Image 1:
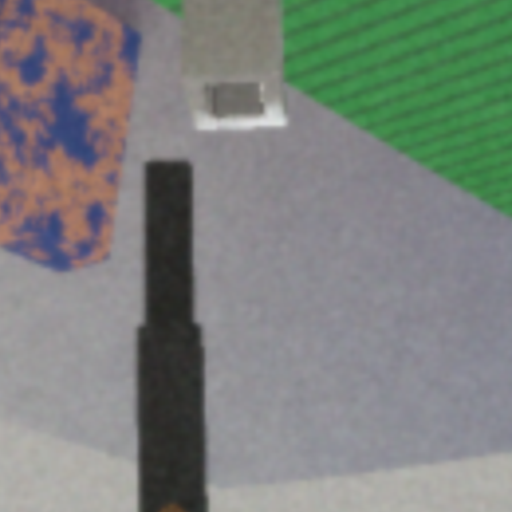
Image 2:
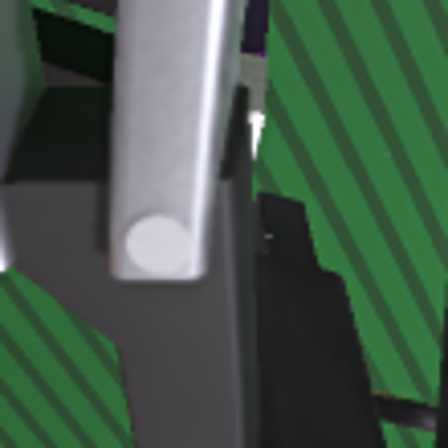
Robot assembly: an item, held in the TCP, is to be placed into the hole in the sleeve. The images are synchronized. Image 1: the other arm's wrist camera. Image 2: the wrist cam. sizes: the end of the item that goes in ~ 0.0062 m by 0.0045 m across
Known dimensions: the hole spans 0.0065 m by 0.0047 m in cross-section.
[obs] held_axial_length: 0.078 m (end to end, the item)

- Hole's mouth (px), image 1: (235, 102)
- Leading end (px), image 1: (168, 170)
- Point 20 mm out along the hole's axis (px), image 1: (238, 315)
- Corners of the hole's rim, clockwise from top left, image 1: (204, 85), (259, 82), (264, 117), (212, 120)
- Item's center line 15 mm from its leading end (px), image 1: (170, 325)
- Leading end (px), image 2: (275, 210)
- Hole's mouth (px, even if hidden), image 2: (216, 136)
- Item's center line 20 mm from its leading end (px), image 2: (293, 302)
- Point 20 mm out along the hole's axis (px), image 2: (208, 220)
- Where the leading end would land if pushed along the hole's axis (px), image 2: (275, 201)
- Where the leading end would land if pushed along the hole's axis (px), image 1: (168, 150)
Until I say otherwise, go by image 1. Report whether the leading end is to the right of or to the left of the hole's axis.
Left
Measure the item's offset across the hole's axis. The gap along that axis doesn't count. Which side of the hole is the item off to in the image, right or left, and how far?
Left, 6 mm
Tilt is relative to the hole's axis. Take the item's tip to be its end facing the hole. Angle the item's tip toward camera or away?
away
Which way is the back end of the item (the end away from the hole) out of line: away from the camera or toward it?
Away from the camera
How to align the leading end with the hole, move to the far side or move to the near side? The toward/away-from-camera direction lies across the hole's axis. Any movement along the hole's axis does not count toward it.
Near side
